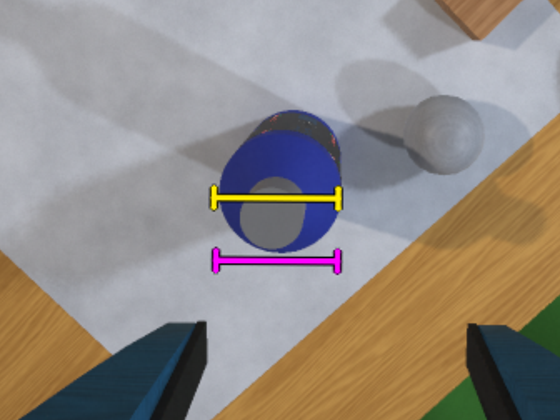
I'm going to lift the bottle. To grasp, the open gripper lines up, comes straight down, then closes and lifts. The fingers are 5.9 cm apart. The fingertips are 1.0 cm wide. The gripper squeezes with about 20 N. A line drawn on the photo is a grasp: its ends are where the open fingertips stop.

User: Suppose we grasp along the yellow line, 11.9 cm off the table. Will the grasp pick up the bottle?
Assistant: Yes
